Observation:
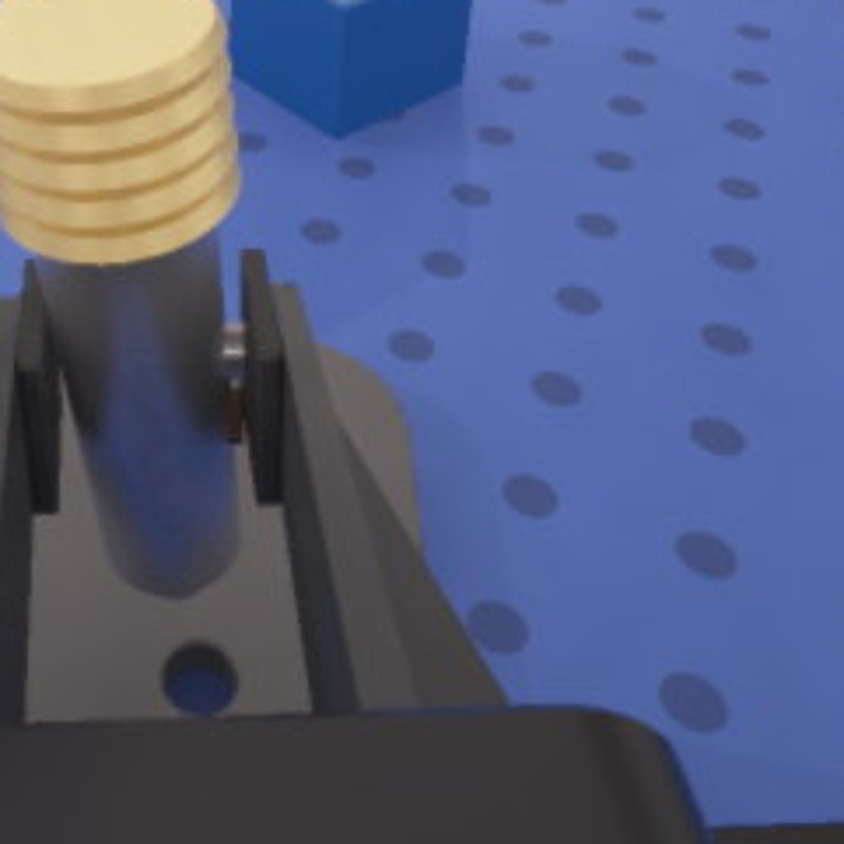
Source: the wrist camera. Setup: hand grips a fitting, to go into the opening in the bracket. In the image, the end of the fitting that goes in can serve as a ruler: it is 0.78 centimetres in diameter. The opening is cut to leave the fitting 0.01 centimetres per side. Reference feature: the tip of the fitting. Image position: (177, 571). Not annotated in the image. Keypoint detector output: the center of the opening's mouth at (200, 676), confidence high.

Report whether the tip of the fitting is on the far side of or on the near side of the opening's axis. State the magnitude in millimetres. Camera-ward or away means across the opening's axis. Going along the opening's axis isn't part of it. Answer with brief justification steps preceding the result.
Tip at (177, 571), opening at (200, 676)
Gap along the axis ≈ 12.3 mm
Pushed straight in, it lands at (178, 648)
Its miss has a component of 28.1 px to the far side
Scale that way ≈ 8.69 px/mm
Offset = 28.1 / 8.69 = 3.2 mm
Answer: 3.2 mm to the far side
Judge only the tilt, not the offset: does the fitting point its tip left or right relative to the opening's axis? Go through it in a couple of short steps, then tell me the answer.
Tip at (177, 571)
50 mm back along its center line: (116, 176)
If it were straight, that would be at (173, 173)
The difference has a component of 57.2 px left
At about 11.8 px/mm, that's 57.2 / 11.8 = 4.8 mm
Its back end leans asin(4.8 / 50) = 6° that way, so its tip points right
Answer: Right
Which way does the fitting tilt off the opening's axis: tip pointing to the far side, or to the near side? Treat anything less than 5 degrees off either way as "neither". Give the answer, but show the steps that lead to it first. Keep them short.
If it were straight, the fitting would be seen about 38° from end-on
It's seen about 38° from end-on
Its back end leans 38 - 38 = 0°
Answer: neither
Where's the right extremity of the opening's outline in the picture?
(238, 678)
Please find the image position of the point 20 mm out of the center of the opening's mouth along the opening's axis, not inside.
(200, 548)
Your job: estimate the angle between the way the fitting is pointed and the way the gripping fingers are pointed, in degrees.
90
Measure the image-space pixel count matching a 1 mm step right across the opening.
9.5
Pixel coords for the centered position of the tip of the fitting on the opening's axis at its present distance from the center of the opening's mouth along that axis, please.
(200, 599)
